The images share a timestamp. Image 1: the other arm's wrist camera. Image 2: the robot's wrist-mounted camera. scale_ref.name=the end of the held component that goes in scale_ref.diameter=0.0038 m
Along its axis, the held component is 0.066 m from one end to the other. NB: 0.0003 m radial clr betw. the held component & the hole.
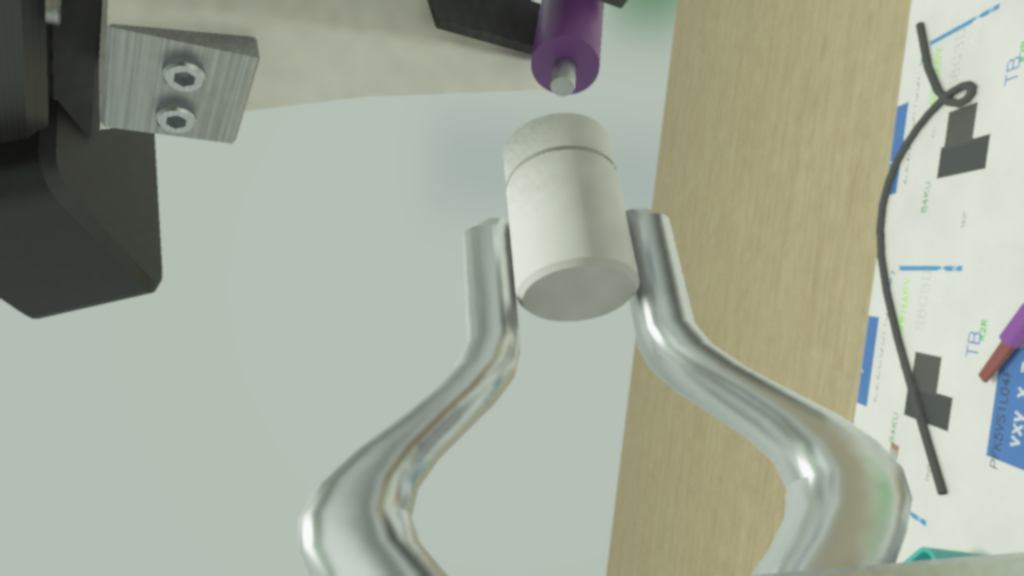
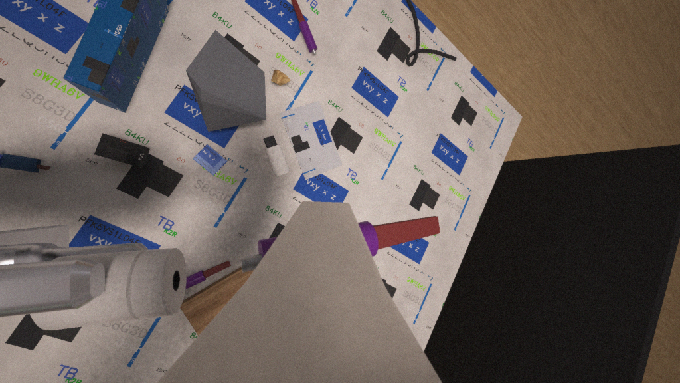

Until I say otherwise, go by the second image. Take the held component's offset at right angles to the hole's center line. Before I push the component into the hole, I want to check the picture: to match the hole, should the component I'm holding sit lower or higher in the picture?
lower

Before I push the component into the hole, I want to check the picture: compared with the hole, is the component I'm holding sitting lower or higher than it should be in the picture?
higher

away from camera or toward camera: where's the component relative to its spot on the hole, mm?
away from camera, 2.2 mm

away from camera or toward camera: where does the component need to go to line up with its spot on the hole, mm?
toward camera, 2.2 mm

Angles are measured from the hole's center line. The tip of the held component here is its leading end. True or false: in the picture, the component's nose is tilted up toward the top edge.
False

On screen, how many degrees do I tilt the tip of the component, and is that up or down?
7°, up

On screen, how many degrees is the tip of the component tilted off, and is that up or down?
7°, down

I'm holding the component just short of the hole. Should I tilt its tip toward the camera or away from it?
Away from the camera.
